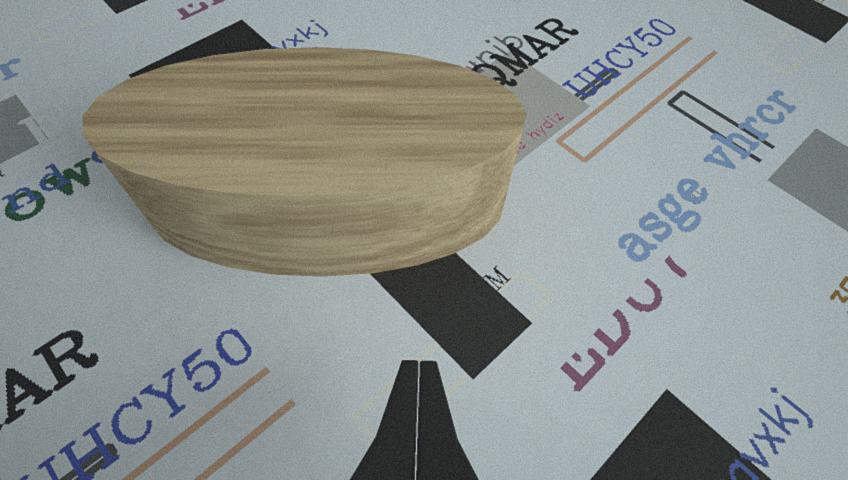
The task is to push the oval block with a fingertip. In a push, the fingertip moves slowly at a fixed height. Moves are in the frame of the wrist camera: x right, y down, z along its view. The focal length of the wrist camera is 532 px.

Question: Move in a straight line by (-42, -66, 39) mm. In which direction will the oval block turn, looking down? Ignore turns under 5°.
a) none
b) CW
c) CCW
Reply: b

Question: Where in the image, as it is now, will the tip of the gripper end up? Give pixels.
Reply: (269, 106)
